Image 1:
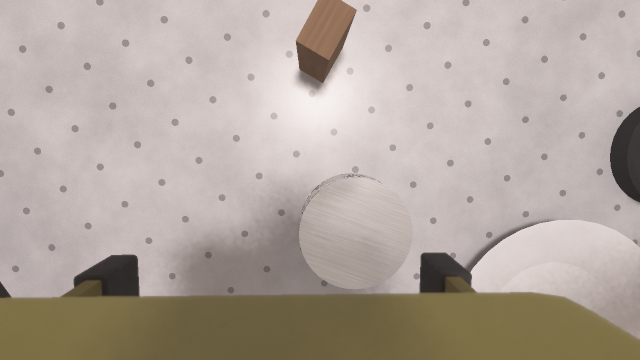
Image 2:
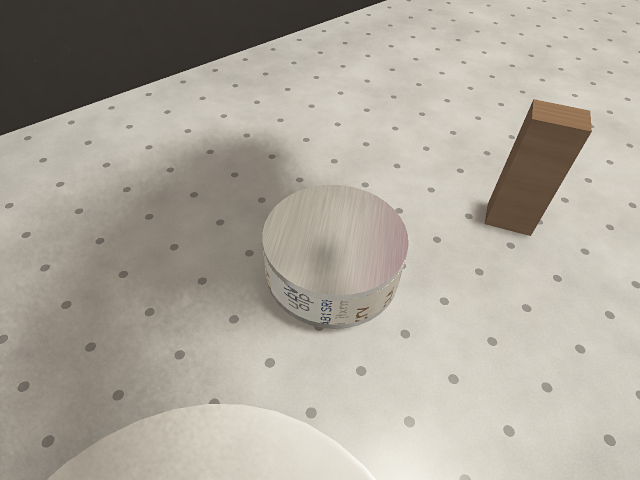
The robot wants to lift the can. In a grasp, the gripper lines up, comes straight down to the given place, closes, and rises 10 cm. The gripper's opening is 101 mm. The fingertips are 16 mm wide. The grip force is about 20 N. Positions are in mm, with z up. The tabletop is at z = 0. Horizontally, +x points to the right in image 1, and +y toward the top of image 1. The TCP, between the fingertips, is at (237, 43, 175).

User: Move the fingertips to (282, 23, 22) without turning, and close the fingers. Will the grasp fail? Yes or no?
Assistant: No

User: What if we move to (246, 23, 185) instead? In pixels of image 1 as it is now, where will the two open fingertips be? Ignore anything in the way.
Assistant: (156, 348) and (452, 343)

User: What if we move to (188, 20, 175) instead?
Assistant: (7, 343) and (288, 339)
